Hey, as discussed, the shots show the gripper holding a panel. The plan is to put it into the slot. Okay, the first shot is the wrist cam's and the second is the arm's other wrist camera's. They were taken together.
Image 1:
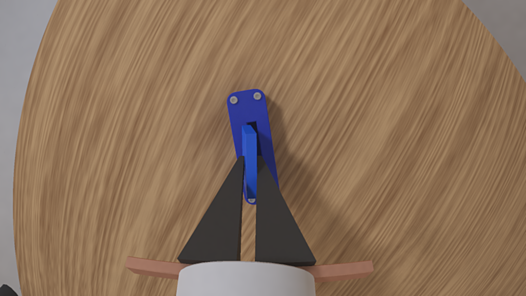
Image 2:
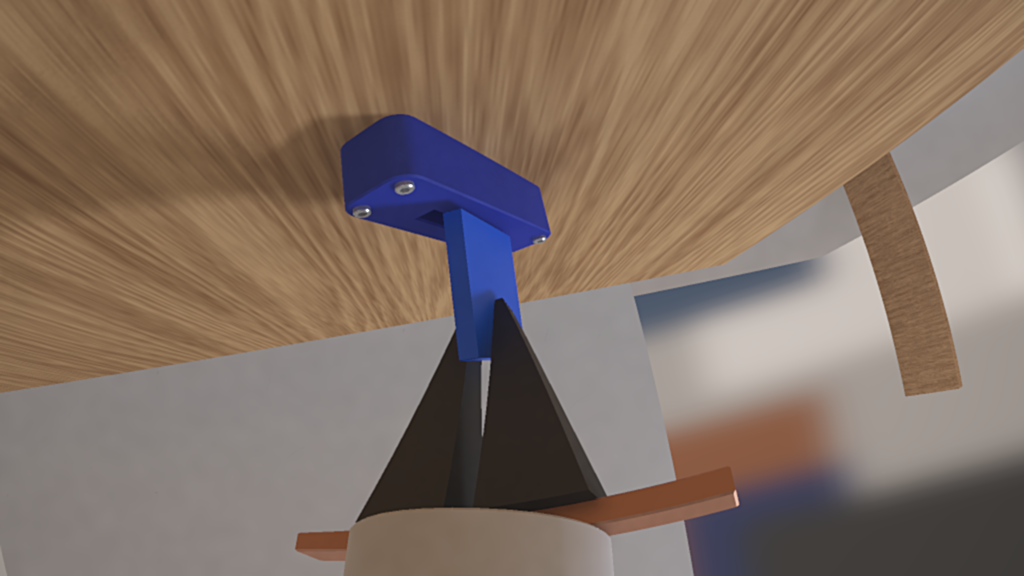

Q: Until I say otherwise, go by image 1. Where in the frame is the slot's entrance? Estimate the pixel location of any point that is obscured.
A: [255, 148]

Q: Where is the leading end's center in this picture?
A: [246, 151]

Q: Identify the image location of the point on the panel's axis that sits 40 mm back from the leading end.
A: [251, 165]

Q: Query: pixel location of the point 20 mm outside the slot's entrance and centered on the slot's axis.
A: [256, 154]

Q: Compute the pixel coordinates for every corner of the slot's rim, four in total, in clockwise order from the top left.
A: [246, 123], [256, 121], [264, 172], [255, 173]

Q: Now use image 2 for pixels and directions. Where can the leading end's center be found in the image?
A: [479, 225]

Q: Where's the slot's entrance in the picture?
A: [462, 227]

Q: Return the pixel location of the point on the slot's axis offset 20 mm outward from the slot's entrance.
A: [473, 283]

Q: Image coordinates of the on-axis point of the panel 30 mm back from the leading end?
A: [490, 316]

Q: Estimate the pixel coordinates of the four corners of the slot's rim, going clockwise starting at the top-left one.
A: [417, 218], [433, 210], [501, 234], [486, 240]

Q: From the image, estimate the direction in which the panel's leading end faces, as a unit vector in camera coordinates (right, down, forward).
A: [-0.13, -0.97, 0.18]

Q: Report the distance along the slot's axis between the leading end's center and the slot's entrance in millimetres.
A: 2.2 mm

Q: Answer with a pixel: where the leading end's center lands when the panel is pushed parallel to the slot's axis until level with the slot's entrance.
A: [478, 219]

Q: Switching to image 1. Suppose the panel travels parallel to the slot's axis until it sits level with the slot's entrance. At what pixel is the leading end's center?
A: [246, 150]

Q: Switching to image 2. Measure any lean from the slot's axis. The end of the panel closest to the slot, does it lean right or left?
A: It leans right.

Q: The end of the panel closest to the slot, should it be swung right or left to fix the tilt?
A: It should be swung left.

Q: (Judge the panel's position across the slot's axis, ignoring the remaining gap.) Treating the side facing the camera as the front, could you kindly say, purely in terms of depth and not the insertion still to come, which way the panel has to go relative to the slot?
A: Toward the back

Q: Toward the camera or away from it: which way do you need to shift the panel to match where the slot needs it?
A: Away

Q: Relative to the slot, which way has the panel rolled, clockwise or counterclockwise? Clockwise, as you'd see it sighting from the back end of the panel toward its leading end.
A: Clockwise

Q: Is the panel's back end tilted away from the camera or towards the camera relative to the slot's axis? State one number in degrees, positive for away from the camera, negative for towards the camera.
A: 3
